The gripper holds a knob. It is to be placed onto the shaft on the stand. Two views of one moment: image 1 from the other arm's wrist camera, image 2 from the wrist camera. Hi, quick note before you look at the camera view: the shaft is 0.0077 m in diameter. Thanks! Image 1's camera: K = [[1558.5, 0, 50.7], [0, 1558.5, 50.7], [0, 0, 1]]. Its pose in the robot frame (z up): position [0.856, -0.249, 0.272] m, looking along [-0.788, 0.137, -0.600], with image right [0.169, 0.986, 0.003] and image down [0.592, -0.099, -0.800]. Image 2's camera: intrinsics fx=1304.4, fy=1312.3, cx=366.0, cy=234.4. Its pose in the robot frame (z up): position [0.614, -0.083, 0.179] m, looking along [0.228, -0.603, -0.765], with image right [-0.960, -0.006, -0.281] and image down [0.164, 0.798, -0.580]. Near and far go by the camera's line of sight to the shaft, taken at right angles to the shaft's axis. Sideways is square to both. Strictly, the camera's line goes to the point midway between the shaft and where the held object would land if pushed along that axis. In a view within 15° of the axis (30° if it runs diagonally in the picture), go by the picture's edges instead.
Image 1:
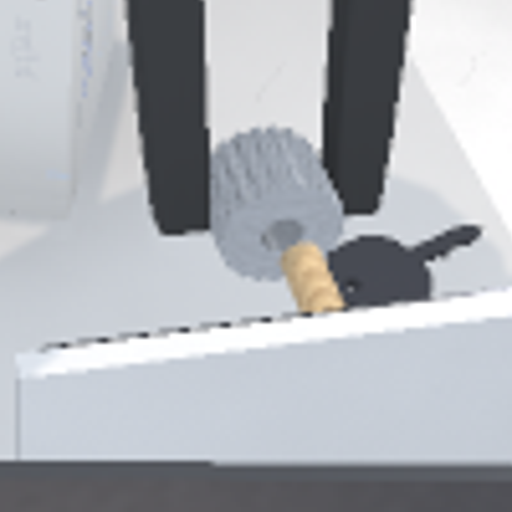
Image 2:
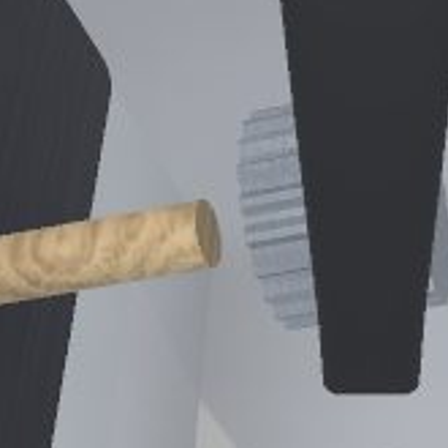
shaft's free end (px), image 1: x=300, y=258
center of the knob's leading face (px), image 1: x=282, y=235
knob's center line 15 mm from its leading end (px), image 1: x=259, y=182
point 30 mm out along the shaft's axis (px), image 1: x=255, y=151
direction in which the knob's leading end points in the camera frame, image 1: [0.18, 0.59, -0.79]
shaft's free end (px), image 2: x=208, y=233
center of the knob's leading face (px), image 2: x=276, y=220
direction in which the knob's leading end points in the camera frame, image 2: [-0.96, 0.17, 0.22]
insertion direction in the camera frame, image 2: [-0.96, 0.16, 0.23]
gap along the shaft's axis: 7.5 mm
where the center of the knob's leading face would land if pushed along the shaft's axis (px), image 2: x=212, y=231
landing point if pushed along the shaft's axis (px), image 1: x=294, y=263
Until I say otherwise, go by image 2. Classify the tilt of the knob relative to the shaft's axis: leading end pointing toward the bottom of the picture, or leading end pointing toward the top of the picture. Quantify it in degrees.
0°
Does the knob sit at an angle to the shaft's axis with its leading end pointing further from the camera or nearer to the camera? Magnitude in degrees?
nearer, 1°
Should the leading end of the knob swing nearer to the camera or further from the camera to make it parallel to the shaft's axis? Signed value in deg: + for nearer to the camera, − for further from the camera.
-1
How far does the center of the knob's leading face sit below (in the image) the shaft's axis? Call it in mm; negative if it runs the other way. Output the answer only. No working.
-0.1
